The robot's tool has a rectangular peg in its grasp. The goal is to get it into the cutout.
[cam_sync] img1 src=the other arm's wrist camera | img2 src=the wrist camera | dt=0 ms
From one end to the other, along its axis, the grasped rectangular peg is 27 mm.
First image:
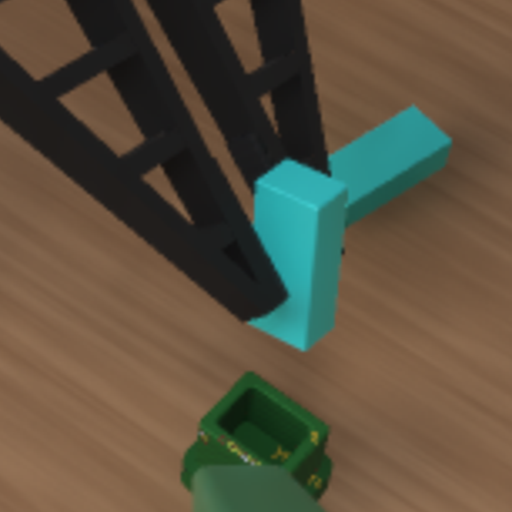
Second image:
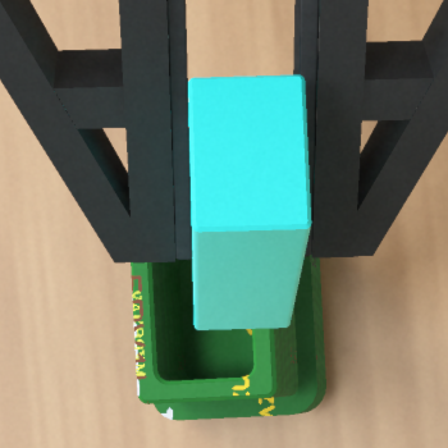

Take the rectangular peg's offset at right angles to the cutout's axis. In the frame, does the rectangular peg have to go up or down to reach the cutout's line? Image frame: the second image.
It has to go down in the frame.
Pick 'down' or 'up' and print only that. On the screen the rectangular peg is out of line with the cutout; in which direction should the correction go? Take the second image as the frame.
down
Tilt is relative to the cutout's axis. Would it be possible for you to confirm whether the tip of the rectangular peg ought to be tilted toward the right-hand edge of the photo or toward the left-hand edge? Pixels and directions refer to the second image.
It ought to be tilted toward the right-hand edge.
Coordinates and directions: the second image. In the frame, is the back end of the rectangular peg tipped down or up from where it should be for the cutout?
up
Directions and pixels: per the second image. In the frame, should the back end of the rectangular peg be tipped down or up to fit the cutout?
down
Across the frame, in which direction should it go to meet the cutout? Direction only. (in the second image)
left
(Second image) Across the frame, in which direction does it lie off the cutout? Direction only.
right
